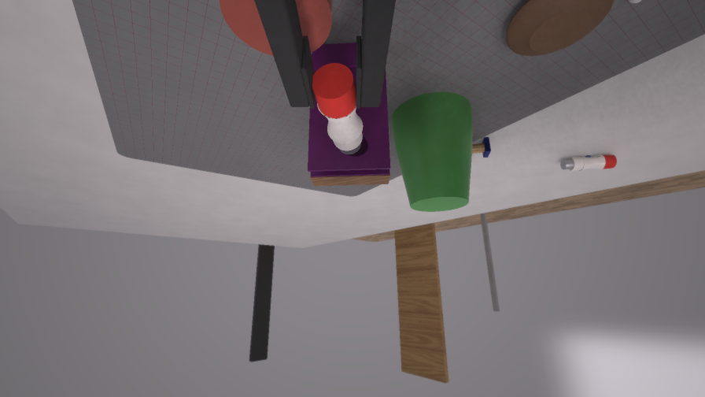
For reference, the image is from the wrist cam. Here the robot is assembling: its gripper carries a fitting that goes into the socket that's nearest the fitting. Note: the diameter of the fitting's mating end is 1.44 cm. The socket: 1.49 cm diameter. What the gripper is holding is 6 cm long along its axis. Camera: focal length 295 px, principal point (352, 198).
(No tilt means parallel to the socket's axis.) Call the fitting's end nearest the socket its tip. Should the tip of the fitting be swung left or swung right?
It should be swung left.
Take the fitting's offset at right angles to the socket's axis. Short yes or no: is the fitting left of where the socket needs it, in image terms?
Yes
